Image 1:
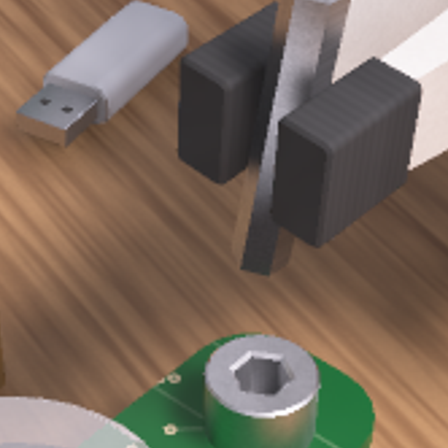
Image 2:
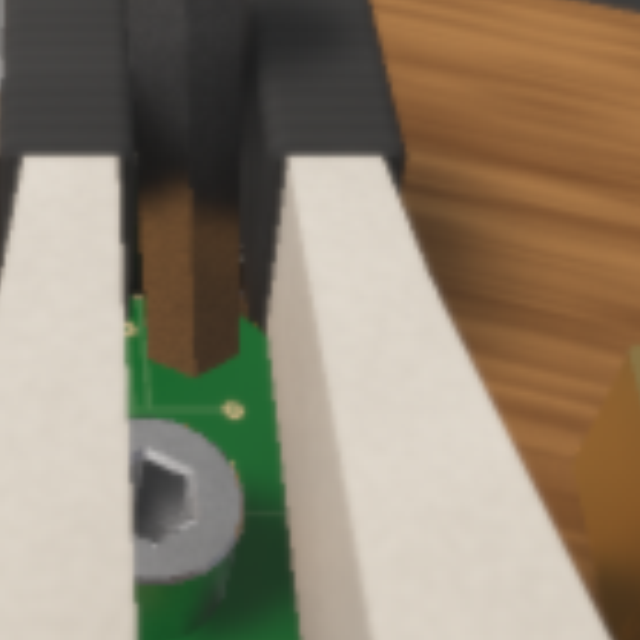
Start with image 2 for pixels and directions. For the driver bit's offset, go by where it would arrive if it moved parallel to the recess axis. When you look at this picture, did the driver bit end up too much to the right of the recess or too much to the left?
right
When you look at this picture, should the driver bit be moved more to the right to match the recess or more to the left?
left
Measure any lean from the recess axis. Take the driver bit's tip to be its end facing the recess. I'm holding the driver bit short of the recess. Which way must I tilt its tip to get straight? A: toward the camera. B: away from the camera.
A
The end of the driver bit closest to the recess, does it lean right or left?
It leans right.
